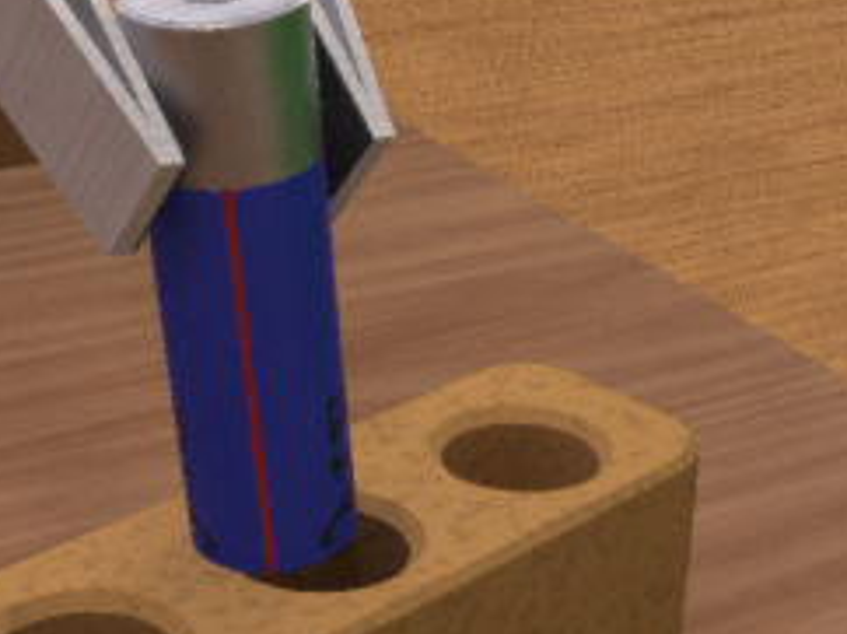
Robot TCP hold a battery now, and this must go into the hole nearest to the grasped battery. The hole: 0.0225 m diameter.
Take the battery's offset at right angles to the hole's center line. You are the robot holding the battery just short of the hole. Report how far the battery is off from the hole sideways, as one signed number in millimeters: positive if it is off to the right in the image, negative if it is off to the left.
-6.0 mm
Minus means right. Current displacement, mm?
6.0 mm
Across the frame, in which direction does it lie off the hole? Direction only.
left
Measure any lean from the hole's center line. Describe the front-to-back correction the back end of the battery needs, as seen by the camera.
Leaning away from the camera
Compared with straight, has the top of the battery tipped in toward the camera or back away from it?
It has tipped 3 degrees in toward the camera.
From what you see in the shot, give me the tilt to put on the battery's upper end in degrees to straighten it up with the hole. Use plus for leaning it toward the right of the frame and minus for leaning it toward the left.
5°
